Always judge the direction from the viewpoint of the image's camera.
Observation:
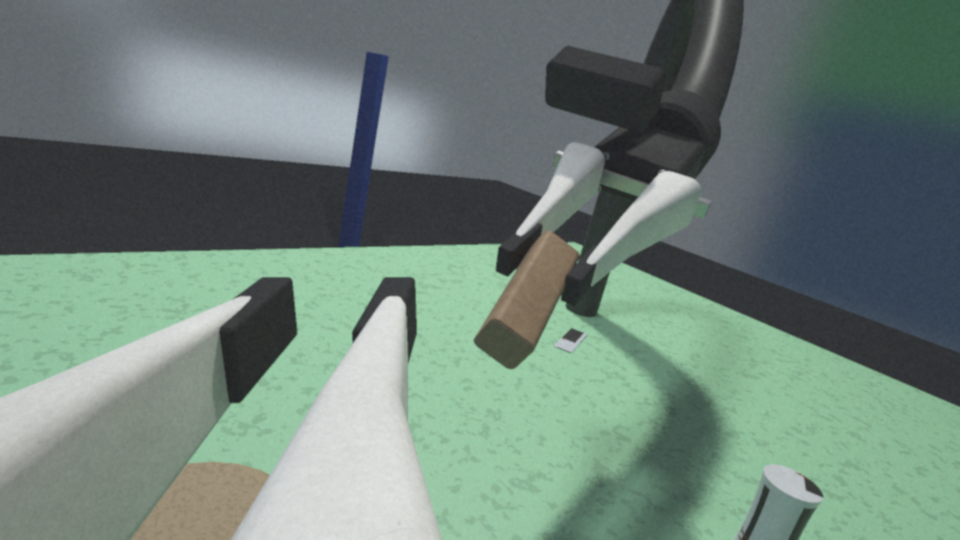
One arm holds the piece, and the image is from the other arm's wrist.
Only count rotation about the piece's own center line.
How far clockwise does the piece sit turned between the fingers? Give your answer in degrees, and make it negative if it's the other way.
25
